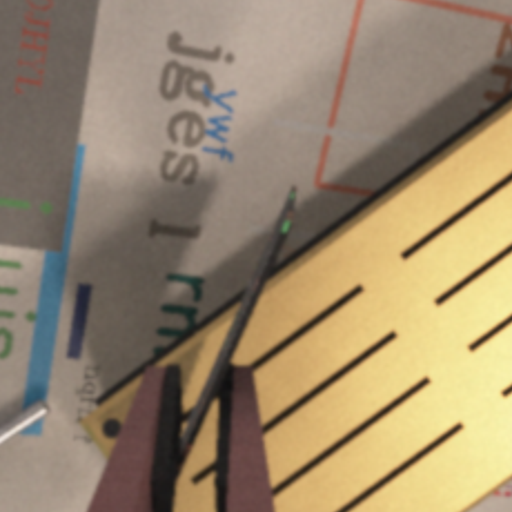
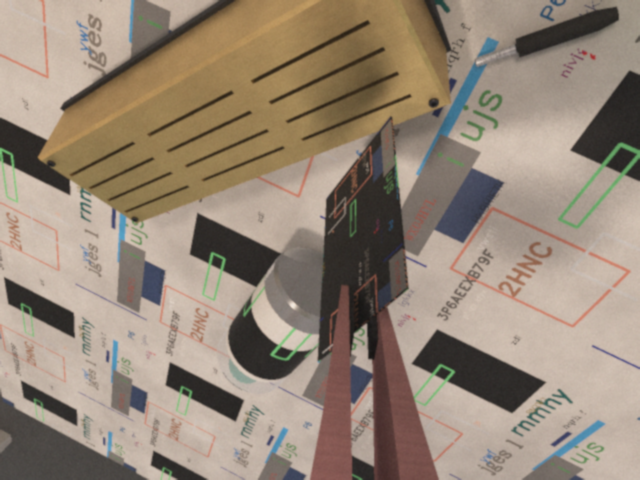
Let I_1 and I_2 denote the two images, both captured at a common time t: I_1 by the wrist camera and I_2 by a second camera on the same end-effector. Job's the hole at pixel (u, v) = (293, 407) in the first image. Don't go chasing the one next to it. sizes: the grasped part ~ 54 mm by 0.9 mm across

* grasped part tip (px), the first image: (240, 308)
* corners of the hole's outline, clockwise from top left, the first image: (191, 477), (391, 330), (396, 337), (196, 484)
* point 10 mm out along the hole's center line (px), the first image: (295, 413)
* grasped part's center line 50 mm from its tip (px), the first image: (221, 361)
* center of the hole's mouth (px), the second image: (338, 99)
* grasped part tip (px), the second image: (356, 160)
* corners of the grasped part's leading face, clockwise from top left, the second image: (388, 118), (390, 119), (329, 197), (327, 196)
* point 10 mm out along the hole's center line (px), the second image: (336, 115)
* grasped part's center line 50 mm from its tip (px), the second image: (357, 245)
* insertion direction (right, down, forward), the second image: [0.09, -0.83, 0.55]
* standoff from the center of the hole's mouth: 13.3 mm
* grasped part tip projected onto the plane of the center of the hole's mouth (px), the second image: (357, 139)
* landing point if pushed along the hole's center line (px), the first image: (241, 307)
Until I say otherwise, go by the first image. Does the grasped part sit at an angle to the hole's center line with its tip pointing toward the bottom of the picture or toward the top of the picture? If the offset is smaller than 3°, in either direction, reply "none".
up
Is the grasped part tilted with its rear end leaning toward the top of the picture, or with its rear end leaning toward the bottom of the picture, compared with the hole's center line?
down
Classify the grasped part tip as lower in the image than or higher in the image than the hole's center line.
higher
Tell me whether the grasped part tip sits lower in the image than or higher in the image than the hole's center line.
higher
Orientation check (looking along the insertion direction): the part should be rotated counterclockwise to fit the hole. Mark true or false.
False
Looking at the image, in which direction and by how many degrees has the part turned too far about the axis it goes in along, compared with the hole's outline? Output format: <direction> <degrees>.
counterclockwise 29.5
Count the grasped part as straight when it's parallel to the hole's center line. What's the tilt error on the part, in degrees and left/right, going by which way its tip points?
2.1° right
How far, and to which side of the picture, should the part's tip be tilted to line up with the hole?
2.1° to the left
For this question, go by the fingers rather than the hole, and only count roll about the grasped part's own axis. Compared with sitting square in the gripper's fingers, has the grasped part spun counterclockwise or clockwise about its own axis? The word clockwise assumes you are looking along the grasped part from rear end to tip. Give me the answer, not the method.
clockwise
